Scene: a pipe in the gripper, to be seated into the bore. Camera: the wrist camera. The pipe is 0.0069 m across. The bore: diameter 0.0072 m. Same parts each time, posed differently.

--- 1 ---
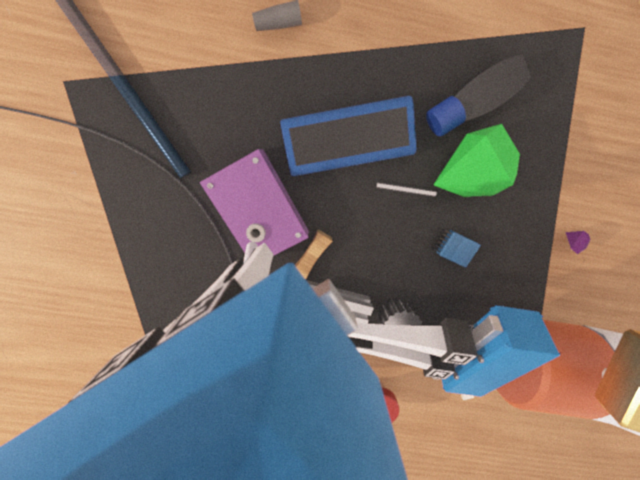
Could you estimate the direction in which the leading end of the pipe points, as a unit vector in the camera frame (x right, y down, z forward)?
[-0.21, -0.15, 0.97]

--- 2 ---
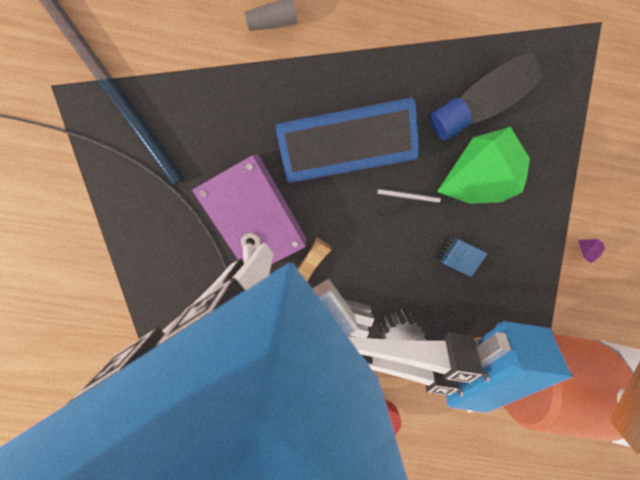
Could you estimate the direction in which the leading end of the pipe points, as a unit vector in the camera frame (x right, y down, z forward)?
[-0.26, -0.12, 0.96]
